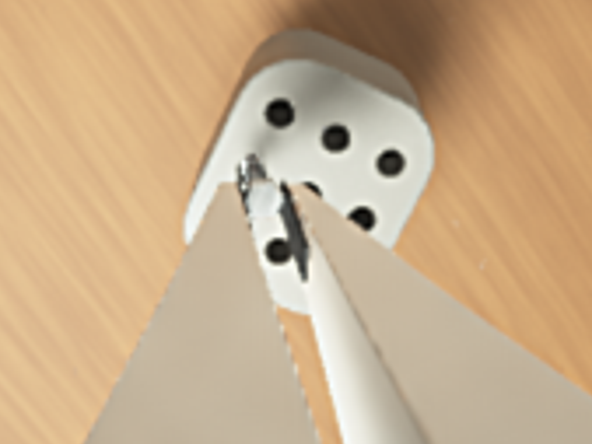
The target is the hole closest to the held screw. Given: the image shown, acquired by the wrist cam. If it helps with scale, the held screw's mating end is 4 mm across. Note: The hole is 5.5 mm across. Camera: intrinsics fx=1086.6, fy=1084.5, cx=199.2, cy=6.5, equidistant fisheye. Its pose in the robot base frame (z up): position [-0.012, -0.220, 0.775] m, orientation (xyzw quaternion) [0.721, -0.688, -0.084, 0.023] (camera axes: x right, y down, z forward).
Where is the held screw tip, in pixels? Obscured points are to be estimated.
x=252, y=163

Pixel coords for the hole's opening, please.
x=251, y=171

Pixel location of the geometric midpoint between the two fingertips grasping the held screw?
x=259, y=195

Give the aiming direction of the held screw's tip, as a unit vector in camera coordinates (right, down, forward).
[-0.04, -0.15, 0.99]

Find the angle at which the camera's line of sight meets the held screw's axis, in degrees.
18

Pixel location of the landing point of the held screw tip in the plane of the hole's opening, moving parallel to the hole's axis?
x=253, y=159

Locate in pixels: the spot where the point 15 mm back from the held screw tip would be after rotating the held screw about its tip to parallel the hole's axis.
x=248, y=188

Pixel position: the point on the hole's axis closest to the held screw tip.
x=251, y=176

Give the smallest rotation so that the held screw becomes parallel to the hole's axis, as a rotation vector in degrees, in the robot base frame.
[-7, 0, 0]

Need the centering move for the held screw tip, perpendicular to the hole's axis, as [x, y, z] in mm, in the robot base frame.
[-2.4, 0.1, 0.0]

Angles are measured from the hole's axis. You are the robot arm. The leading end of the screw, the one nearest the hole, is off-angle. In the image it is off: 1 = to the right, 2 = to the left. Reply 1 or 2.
2

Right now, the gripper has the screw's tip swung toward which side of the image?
Left

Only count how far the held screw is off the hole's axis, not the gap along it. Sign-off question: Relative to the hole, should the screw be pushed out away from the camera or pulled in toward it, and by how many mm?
Out away from the camera, 2 mm
